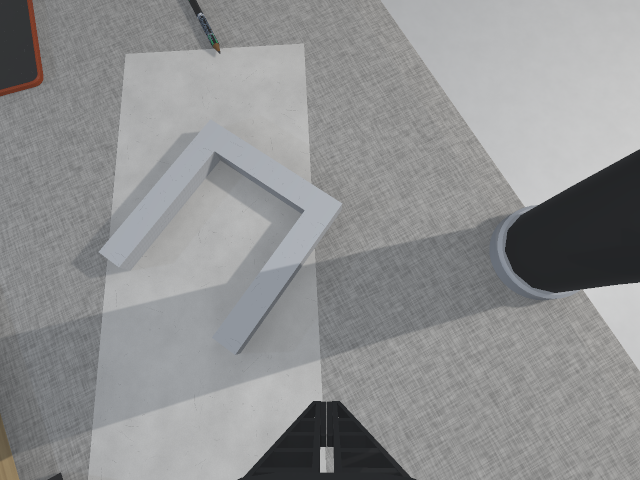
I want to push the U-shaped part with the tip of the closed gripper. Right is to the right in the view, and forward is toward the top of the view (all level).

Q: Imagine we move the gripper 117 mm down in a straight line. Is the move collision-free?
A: Yes.
